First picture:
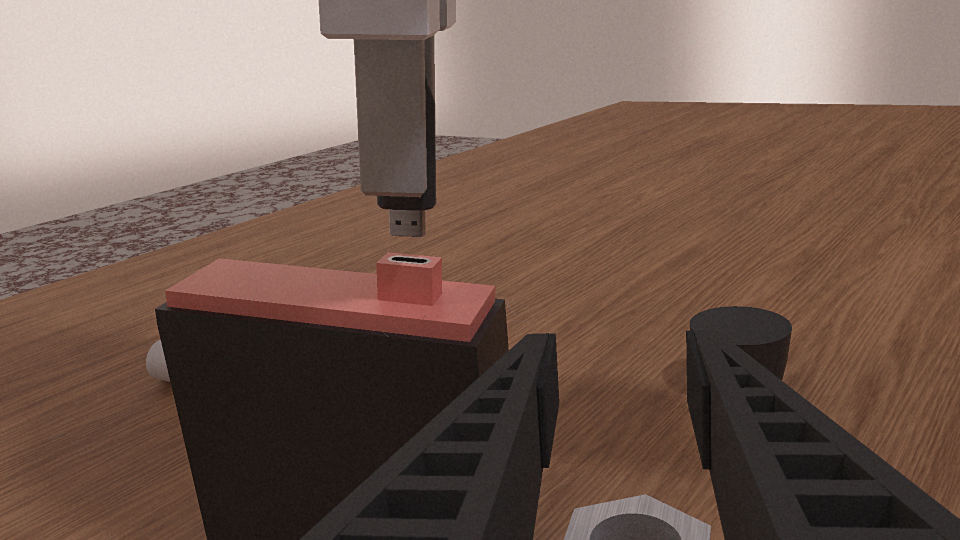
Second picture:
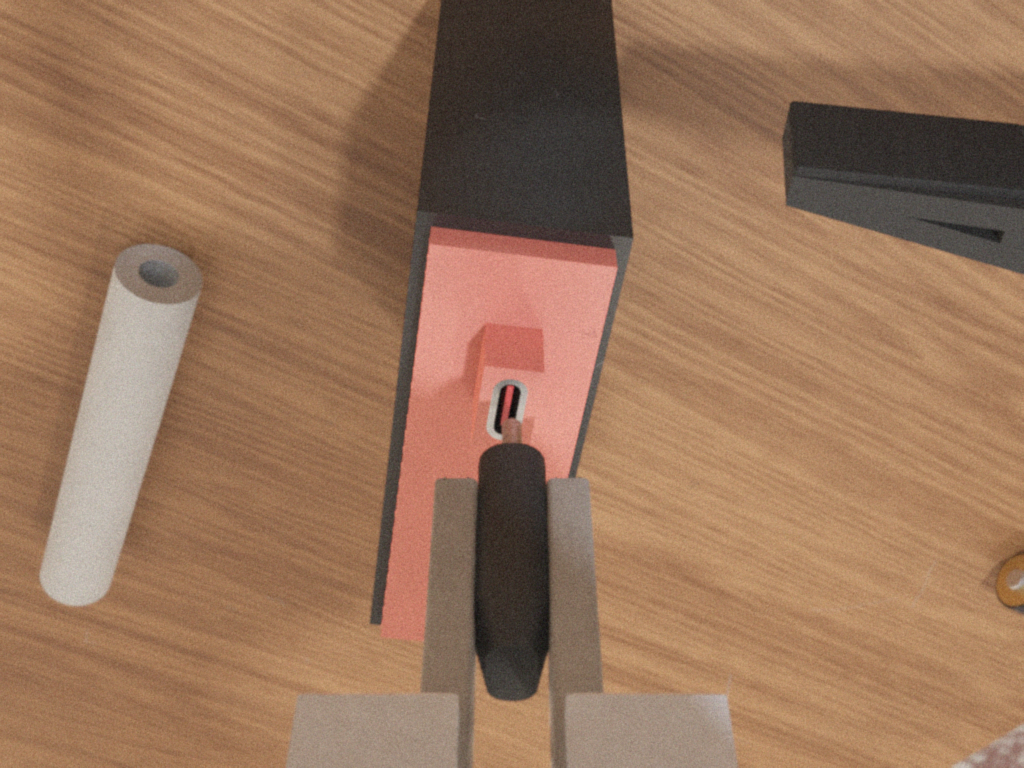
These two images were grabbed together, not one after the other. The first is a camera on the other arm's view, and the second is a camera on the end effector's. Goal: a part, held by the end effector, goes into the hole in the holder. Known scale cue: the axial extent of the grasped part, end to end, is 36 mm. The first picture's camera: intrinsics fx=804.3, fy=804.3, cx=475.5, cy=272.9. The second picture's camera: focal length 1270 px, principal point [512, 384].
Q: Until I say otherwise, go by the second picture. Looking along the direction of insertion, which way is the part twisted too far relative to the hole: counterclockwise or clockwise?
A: counterclockwise

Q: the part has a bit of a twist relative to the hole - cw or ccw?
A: ccw

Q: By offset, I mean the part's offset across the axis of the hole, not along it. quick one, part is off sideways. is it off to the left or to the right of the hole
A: to the right
